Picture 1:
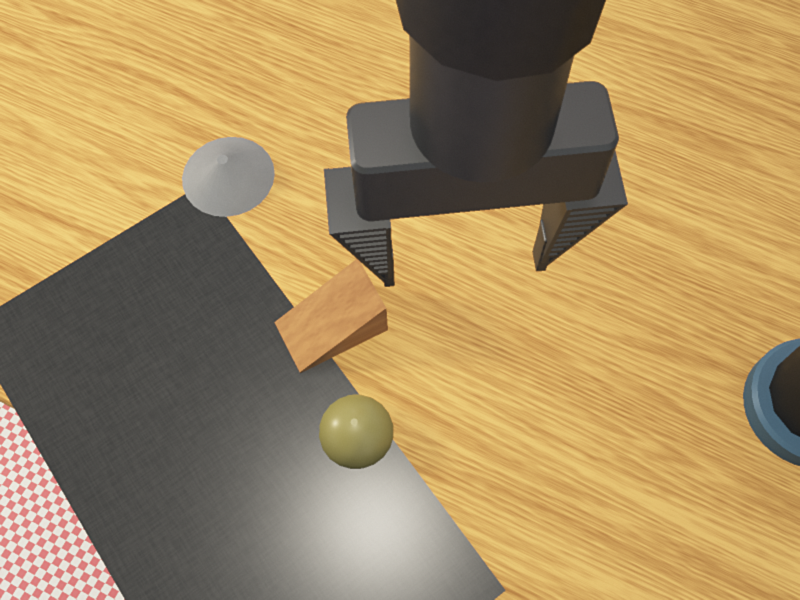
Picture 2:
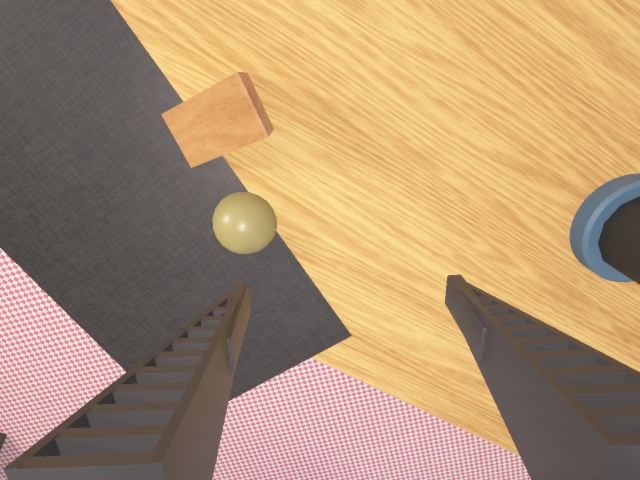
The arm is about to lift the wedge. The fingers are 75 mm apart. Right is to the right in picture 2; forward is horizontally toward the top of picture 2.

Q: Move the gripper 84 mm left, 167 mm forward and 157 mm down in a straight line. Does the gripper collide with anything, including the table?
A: No
